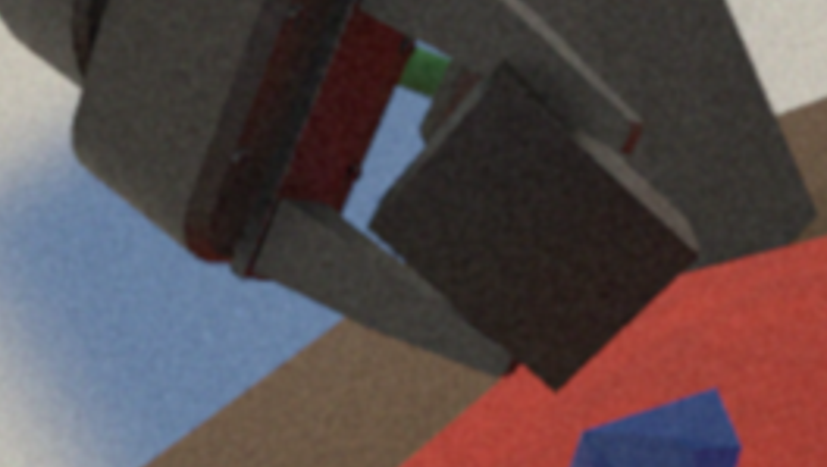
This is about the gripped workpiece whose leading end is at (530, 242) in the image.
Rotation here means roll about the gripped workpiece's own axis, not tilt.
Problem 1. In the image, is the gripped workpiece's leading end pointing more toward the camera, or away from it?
toward

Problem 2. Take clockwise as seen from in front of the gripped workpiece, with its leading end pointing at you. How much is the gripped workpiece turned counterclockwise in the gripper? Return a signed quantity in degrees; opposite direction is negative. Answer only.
-17

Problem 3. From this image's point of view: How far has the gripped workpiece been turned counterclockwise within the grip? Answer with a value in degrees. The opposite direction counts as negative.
-17

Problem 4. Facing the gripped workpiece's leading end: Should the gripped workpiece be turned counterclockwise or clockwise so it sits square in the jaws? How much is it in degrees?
17° counterclockwise
